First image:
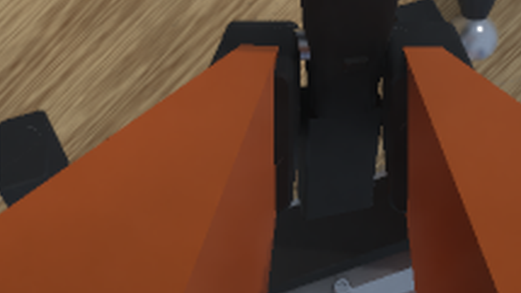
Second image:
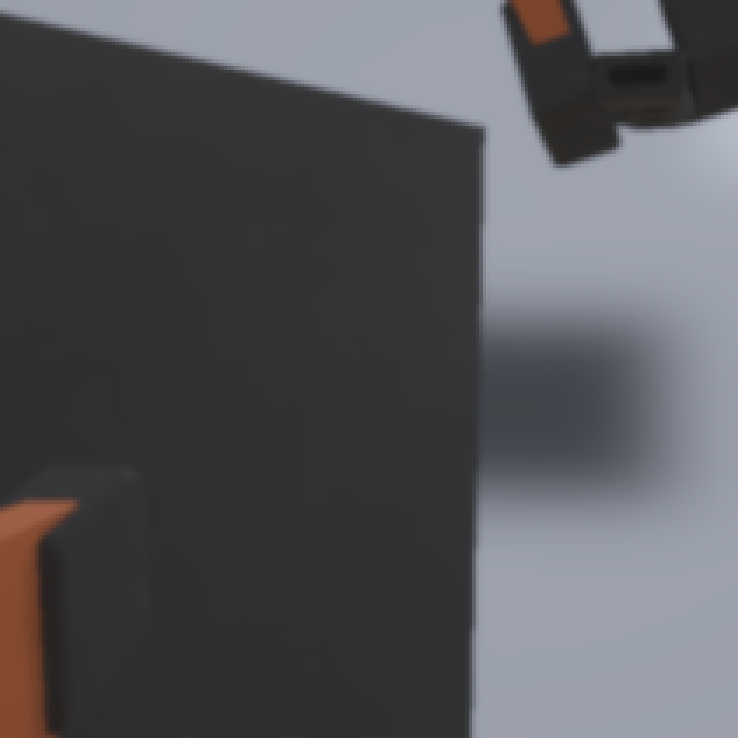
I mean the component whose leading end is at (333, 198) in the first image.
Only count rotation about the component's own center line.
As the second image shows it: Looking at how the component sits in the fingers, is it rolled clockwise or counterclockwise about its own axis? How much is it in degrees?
15 degrees clockwise
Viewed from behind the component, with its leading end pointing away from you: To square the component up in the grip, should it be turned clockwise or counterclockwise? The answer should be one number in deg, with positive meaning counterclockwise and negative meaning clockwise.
-15
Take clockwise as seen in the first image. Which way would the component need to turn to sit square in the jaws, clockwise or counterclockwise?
clockwise
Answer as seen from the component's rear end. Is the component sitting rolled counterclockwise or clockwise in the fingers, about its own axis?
counterclockwise
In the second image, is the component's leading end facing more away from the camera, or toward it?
toward
